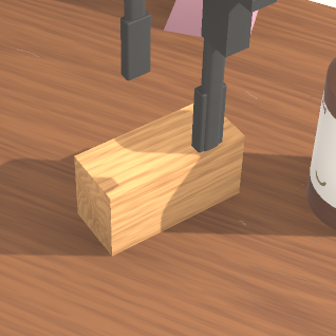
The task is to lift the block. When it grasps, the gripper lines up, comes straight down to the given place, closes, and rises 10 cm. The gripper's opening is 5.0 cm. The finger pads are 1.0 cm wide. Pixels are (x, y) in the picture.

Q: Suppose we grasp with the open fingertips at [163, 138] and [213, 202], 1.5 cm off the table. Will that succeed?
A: Yes
